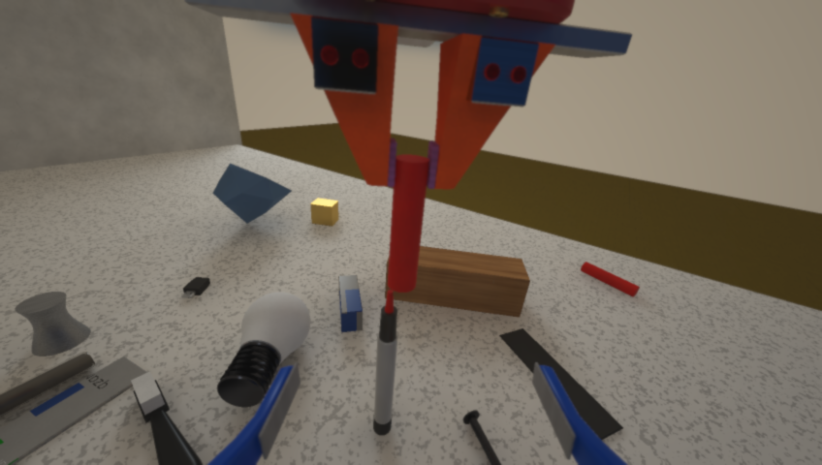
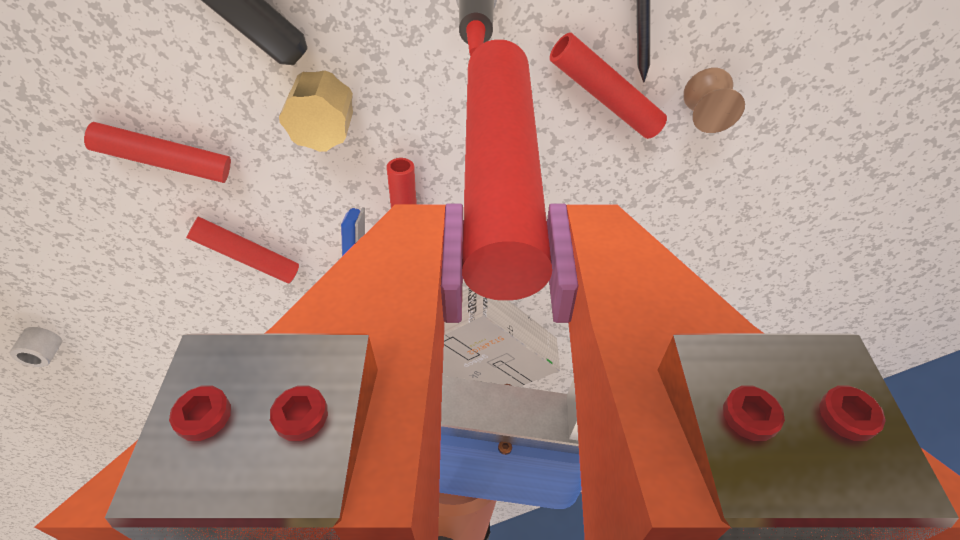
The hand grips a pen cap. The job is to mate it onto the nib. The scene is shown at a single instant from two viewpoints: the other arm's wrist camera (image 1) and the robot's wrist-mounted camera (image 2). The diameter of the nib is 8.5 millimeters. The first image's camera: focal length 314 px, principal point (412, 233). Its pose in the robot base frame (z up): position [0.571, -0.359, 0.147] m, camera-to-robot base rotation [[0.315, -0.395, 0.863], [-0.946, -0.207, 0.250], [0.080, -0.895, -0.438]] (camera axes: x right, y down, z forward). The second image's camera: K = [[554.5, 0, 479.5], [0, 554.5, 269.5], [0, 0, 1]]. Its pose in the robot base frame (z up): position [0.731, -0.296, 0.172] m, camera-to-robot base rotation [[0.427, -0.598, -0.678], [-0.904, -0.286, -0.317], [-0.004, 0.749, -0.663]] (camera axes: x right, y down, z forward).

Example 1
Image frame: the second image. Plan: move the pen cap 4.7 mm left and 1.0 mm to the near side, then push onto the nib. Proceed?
Yes. It's already straight, so go ahead.
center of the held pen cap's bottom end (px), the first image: (401, 284)
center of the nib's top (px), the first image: (390, 291)
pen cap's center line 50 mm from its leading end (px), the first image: (411, 173)
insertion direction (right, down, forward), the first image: [-0.08, 0.90, 0.44]
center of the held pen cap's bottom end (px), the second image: (498, 68)
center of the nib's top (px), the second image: (475, 53)
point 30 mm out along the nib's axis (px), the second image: (473, 138)
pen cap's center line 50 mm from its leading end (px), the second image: (505, 243)
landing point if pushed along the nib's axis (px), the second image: (497, 57)
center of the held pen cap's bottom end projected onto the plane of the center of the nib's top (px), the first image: (401, 292)
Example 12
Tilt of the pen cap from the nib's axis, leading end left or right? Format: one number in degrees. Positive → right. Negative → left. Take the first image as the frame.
0
